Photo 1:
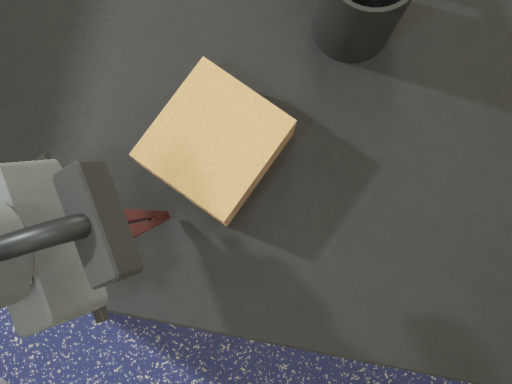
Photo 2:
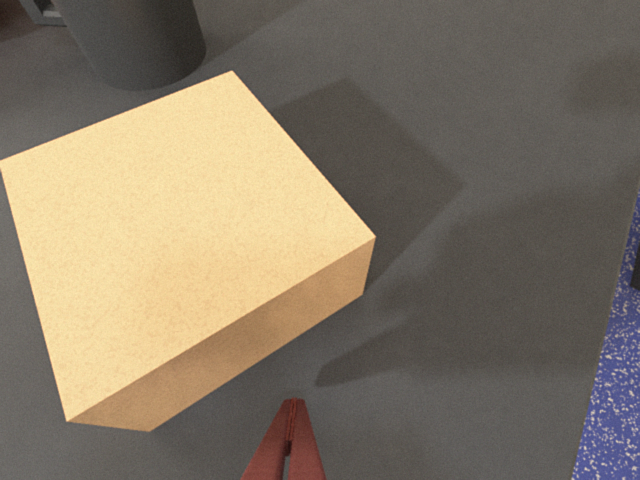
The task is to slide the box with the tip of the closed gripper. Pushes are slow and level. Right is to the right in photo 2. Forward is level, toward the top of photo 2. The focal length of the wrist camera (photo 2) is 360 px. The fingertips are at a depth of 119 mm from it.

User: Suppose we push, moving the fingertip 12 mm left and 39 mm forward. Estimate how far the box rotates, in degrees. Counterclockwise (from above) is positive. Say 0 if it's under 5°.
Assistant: 8
